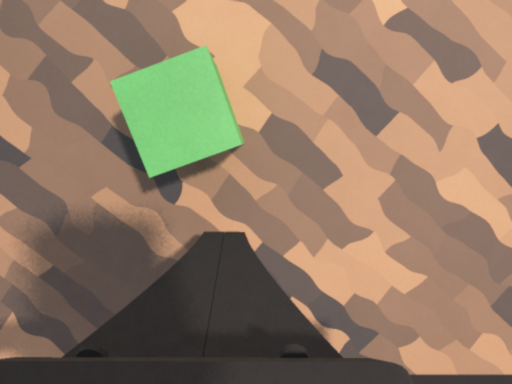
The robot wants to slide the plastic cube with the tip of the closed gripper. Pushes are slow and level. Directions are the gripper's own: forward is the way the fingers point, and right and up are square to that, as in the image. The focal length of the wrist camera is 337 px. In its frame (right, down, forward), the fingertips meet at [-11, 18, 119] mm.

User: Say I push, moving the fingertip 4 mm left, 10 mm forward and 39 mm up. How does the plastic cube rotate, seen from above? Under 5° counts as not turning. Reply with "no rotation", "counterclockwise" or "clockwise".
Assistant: counterclockwise
